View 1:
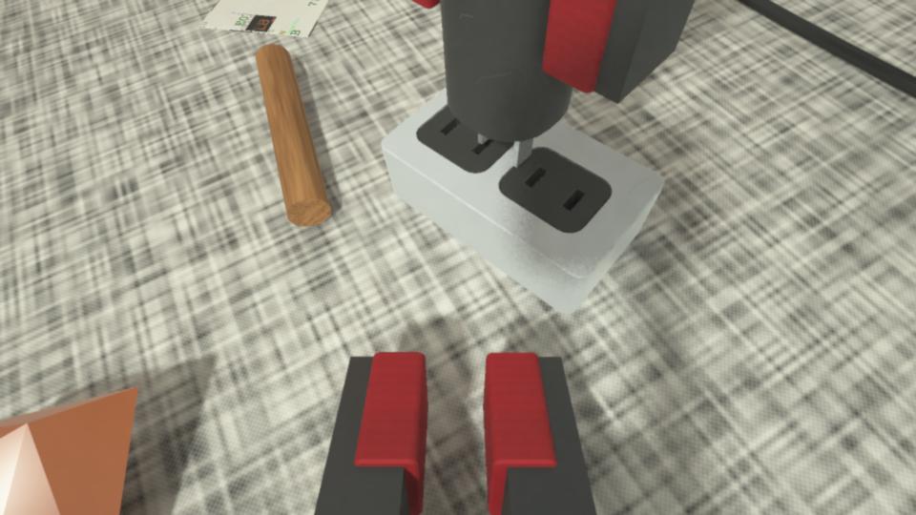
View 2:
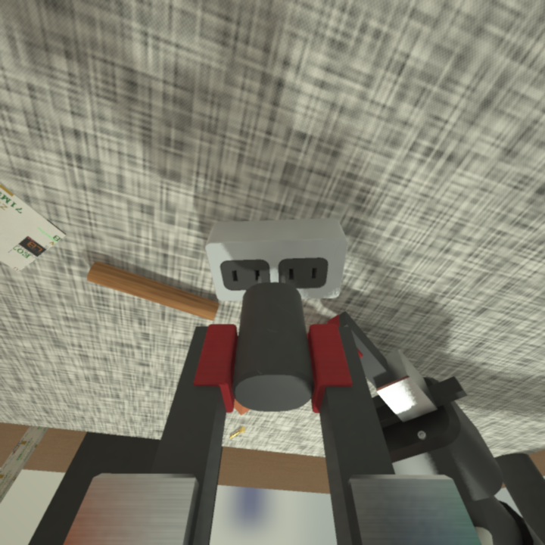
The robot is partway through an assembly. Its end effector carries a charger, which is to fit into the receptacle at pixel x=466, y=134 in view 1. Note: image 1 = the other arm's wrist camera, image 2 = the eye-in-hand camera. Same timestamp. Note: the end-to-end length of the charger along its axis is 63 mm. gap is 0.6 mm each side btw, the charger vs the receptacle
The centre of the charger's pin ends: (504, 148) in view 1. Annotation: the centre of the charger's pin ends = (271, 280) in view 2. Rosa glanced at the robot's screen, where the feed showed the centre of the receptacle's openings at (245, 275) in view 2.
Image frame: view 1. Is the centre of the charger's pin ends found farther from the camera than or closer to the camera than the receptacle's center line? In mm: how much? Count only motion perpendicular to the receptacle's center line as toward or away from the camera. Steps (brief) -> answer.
View 1: tip at (504, 148), receptacle at (466, 134)
View 2: tip at (271, 280), receptacle at (245, 275)
Let g be the gap along the axis, d the offset away from view 1's camera, and s the offset to the right in view 1
s ≈ 10.9 mm
In view 1 it looks -4.4 mm out along the axis: 0.7 g + 0.71 d - 0.04 s = -4.4
In view 2 it looks 0.5 mm out along the axis: 0.63 g - 0.48 d - 0.61 s = 0.5
Solving: g = 4.1 mm, d = -9.6 mm
Answer: 9.6 mm closer
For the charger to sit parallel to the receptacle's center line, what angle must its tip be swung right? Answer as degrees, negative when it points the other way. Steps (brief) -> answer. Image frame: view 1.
Tip at (504, 148)
30 mm back along its center line: (511, 55)
If it were straight, that would be at (509, 55)
The difference has a component of 2.1 px right
At about 4.48 px/mm, that's 2.1 / 4.48 = 0.5 mm
Its back end leans asin(0.5 / 30) = 1° that way, so its tip points left
Answer: 1
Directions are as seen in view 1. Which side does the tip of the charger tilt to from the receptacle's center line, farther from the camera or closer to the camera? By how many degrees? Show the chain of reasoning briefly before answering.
If it were straight, the charger would be seen about 43° from end-on
It's seen about 43° from end-on
Its back end leans 43 - 43 = 0°
Answer: 0°
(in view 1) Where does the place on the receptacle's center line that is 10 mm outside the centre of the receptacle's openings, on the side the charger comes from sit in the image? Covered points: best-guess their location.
(465, 108)
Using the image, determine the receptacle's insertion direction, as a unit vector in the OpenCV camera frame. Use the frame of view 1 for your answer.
[0.06, 0.50, 0.87]
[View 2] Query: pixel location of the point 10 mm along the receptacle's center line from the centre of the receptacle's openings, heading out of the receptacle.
(244, 287)
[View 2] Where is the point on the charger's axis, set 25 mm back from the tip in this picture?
(272, 314)
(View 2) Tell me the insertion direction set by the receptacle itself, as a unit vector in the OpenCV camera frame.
[0.00, -0.62, 0.79]
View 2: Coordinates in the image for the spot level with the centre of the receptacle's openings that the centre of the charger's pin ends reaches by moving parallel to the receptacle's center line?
(271, 275)
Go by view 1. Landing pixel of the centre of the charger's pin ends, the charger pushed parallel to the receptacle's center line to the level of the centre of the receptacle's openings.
(503, 158)
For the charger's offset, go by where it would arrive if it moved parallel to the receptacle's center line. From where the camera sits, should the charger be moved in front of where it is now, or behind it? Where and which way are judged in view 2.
behind
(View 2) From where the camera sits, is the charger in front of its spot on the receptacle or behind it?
in front
